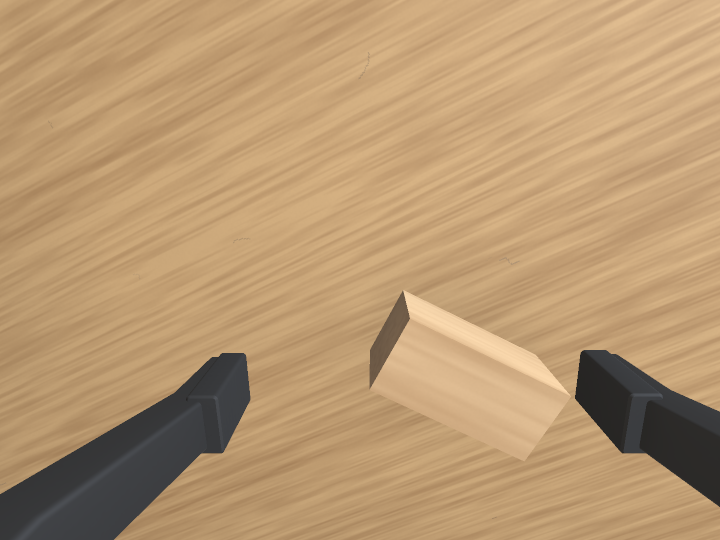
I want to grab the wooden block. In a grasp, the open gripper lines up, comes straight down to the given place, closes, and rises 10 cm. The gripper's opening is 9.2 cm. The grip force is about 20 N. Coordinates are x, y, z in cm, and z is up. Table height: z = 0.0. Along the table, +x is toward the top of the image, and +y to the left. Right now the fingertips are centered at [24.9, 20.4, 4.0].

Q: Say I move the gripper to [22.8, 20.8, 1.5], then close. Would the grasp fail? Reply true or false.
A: true
